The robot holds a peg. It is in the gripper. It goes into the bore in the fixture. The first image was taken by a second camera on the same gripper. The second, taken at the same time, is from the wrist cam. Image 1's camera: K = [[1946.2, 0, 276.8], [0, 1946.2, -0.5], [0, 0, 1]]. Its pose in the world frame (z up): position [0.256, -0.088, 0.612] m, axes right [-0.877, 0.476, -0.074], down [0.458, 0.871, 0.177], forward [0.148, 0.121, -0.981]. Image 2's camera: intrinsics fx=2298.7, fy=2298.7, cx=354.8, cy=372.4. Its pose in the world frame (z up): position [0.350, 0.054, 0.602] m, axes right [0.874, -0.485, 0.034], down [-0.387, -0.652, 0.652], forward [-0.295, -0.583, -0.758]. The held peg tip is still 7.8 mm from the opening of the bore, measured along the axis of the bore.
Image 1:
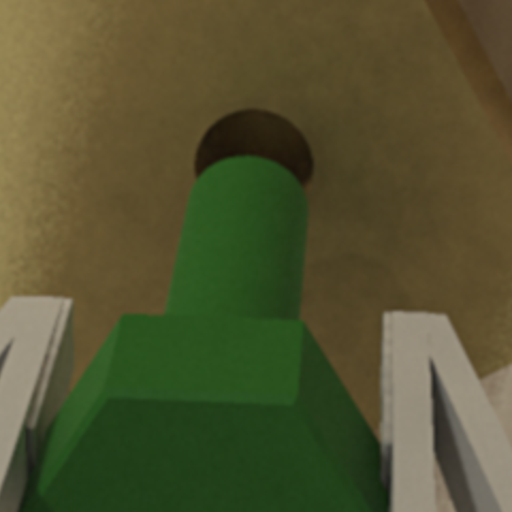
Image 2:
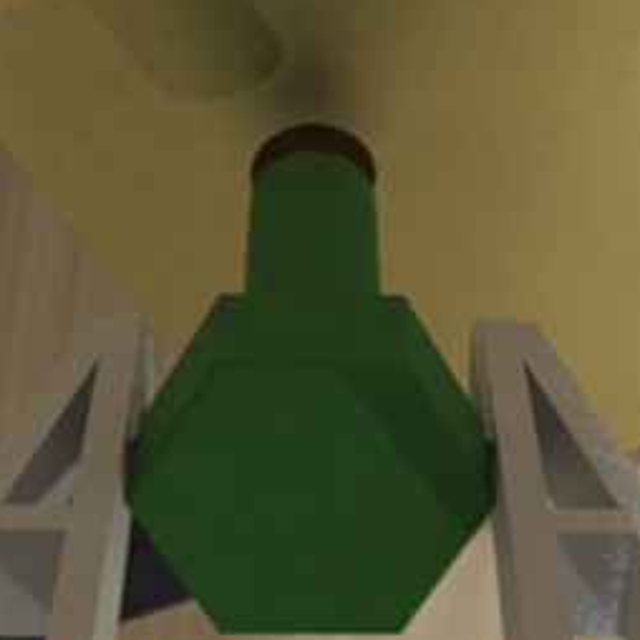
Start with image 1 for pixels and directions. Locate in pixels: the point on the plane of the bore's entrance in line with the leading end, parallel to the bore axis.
(255, 188)
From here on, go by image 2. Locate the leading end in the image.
(313, 209)
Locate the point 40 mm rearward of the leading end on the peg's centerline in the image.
(311, 449)
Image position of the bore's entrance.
(313, 176)
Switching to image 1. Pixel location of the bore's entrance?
(253, 167)
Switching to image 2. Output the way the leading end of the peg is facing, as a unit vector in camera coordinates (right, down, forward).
[-0.01, -0.49, 0.87]
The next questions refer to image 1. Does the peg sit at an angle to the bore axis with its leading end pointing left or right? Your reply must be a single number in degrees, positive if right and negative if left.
-4
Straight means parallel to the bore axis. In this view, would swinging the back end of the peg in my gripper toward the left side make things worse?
No
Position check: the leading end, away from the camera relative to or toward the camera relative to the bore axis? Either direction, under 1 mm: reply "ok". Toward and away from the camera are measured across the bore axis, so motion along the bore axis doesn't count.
Away
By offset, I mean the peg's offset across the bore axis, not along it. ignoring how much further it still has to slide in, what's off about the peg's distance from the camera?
it's too far
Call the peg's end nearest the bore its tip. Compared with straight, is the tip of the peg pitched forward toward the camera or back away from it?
The tip is pitched forward toward the camera.
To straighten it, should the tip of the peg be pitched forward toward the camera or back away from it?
The tip should be pitched back away from the camera.
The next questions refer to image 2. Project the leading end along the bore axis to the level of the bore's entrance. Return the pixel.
(311, 157)
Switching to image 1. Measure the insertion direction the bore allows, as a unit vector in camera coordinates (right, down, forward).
[0.07, -0.18, 0.98]
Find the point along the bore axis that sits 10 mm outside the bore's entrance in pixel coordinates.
(244, 196)
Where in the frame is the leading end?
(247, 211)
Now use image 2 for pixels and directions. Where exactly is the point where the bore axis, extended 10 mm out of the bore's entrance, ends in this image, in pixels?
(315, 243)
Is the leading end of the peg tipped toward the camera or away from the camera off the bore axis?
Away
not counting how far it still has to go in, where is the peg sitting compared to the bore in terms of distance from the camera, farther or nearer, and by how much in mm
nearer, 2.0 mm
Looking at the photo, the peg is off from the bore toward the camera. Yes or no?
Yes
